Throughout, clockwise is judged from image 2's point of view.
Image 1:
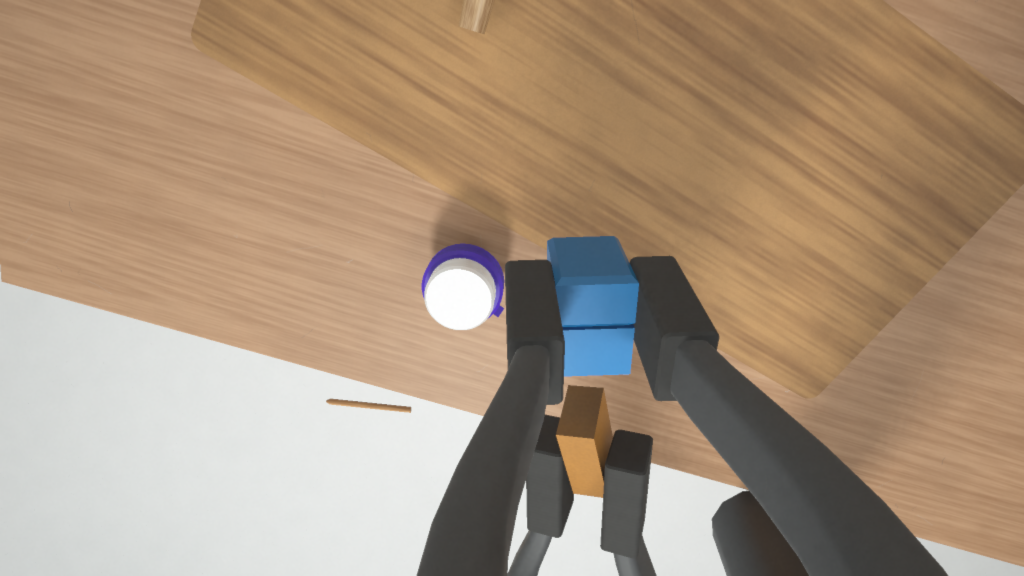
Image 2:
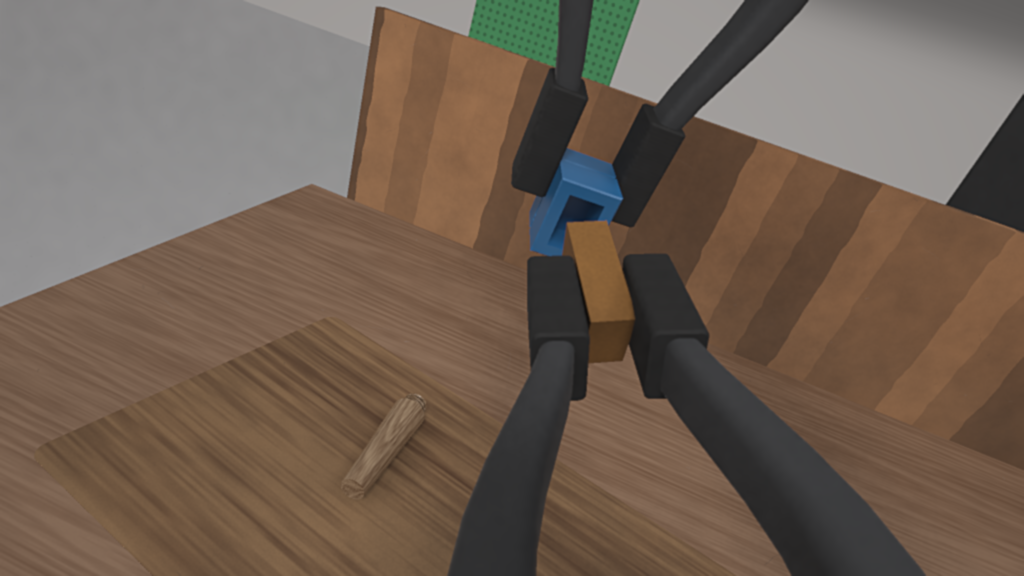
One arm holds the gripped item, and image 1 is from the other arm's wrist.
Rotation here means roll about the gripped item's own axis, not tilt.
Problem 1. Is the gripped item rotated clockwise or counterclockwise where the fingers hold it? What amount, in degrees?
clockwise, 3.1 degrees
